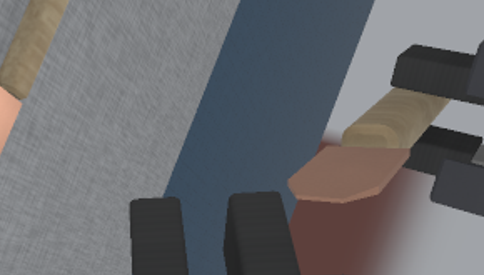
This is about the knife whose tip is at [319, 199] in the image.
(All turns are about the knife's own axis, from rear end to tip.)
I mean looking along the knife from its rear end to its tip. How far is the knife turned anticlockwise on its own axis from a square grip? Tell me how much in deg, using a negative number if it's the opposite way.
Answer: -14

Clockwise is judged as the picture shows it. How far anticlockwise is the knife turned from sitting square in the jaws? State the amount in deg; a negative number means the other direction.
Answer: 14

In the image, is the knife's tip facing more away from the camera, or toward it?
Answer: Toward
